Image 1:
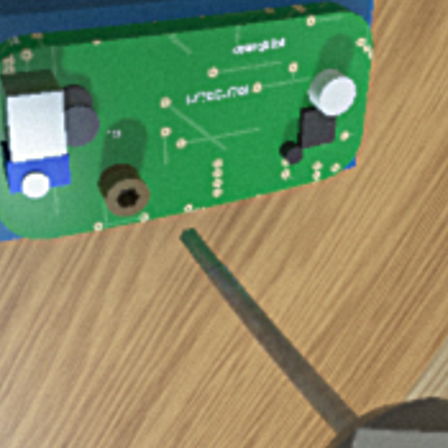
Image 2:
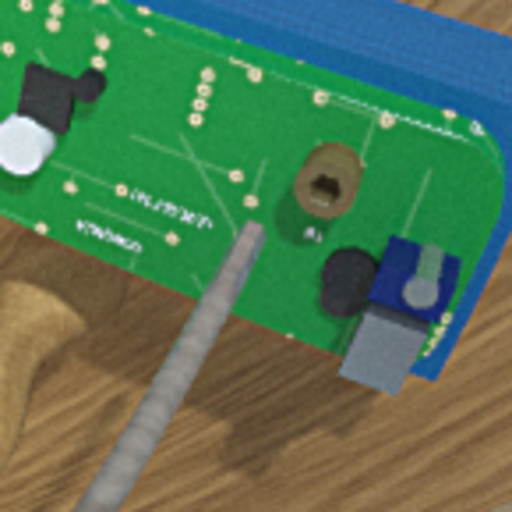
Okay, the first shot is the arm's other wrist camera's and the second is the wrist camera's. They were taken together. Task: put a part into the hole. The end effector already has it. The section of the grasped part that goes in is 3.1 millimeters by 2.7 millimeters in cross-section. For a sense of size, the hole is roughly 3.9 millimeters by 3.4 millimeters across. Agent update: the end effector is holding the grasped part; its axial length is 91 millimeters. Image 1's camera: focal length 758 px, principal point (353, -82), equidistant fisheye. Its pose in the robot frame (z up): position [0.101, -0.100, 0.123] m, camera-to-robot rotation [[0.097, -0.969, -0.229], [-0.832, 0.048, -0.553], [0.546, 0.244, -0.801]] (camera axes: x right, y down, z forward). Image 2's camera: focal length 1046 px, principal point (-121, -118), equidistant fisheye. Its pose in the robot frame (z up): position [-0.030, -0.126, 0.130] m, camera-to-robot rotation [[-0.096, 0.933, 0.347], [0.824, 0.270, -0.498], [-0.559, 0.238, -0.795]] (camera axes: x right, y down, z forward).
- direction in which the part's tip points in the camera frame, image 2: [0.56, -0.31, 0.77]
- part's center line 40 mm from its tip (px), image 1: (339, 417)
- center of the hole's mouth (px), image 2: (324, 190)
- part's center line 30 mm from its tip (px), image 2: (137, 442)
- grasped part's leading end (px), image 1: (188, 235)
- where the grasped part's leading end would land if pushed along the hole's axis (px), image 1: (159, 191)
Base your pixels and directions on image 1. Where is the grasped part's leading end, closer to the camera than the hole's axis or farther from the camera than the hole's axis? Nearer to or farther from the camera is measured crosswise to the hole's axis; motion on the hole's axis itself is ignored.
farther
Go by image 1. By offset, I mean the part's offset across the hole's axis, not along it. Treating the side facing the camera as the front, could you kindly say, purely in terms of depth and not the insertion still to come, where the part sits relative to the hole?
Behind it
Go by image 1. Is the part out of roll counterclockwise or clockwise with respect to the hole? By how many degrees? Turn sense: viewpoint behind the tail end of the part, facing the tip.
Hard to tell from this view: probably between 13° clockwise and 21° counterclockwise. A closer look or another angle would help.
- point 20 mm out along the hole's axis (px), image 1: (176, 278)
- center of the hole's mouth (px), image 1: (128, 198)
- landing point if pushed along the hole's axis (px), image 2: (282, 175)
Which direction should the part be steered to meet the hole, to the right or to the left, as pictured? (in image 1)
It should be steered to the left.
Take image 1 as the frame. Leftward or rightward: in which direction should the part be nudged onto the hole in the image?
Leftward
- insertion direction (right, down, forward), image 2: [0.56, -0.24, 0.79]
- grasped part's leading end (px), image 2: (253, 231)
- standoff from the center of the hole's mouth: 11.9 mm
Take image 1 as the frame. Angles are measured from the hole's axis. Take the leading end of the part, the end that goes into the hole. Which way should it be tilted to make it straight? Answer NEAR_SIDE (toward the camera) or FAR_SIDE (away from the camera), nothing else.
NEAR_SIDE
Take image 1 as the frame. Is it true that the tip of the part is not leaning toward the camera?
Yes
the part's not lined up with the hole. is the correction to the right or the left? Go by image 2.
to the right
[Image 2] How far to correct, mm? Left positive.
-5.1 mm
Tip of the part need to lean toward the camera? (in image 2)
No
